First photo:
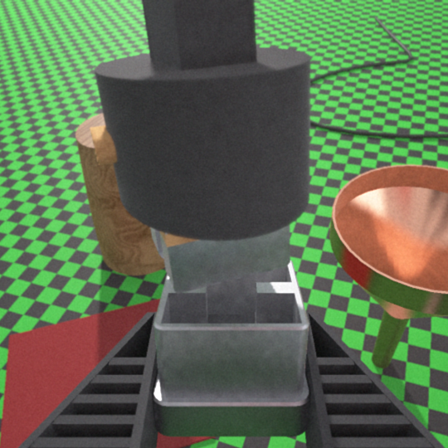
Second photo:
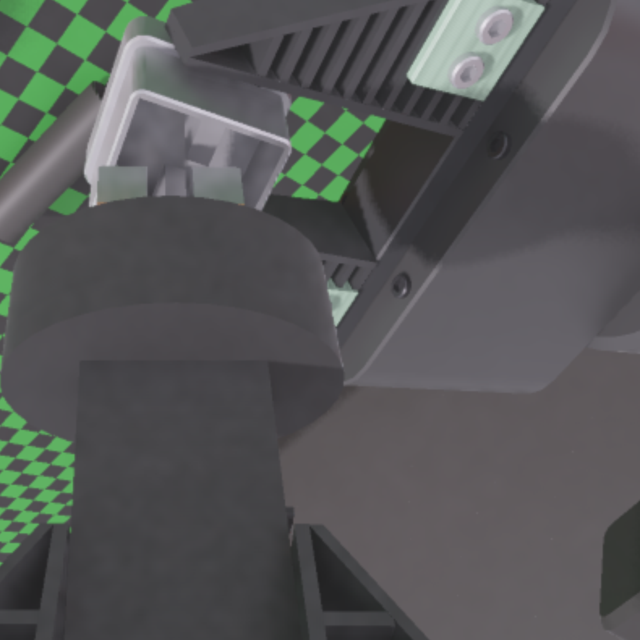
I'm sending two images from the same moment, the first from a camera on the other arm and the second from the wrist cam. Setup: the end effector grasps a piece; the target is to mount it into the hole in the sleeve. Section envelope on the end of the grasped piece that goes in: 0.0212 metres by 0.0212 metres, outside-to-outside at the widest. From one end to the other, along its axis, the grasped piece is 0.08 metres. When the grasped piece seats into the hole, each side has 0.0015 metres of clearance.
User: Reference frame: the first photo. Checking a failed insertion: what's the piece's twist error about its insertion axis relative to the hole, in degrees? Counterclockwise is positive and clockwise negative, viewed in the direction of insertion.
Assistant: 19°
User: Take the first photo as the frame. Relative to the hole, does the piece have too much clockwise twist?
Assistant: No.
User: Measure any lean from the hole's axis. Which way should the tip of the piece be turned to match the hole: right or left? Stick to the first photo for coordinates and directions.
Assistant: Left
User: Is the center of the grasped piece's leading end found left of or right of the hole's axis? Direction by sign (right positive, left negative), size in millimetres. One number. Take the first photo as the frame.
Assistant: -2.8
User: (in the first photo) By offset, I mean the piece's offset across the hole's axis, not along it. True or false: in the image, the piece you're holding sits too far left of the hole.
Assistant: True
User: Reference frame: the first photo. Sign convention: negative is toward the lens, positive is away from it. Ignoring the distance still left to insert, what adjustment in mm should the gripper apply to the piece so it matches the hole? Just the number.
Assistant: -2.2
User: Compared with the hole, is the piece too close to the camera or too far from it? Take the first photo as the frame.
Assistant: Too far
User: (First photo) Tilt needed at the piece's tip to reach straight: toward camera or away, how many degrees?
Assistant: Toward, 3°
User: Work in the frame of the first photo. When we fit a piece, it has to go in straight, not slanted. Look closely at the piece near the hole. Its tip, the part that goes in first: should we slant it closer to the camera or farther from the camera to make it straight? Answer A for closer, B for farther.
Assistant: A
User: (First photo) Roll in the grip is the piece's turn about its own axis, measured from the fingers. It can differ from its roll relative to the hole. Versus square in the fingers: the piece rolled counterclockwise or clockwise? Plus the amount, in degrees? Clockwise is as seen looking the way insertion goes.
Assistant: clockwise, 2°
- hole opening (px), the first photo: [231, 287]
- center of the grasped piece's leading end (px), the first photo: [216, 254]
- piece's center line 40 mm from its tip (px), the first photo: [193, 25]
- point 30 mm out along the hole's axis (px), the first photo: [231, 131]
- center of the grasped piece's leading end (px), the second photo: [167, 219]
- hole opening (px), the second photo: [186, 188]
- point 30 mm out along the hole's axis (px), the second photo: [189, 305]
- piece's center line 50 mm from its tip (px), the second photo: [176, 478]
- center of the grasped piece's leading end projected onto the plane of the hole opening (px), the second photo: [167, 198]
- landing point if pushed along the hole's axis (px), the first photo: [217, 282]
